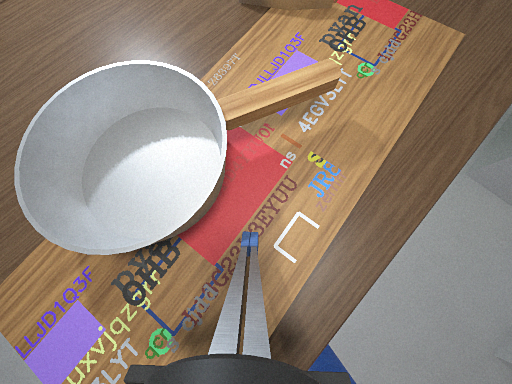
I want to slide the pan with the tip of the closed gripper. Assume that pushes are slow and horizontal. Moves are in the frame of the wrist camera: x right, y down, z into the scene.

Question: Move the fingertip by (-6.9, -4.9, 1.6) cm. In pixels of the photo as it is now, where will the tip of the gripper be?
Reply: (174, 179)

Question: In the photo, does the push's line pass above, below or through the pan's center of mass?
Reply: Through it

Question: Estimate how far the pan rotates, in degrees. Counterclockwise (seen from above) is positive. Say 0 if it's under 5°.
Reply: 0
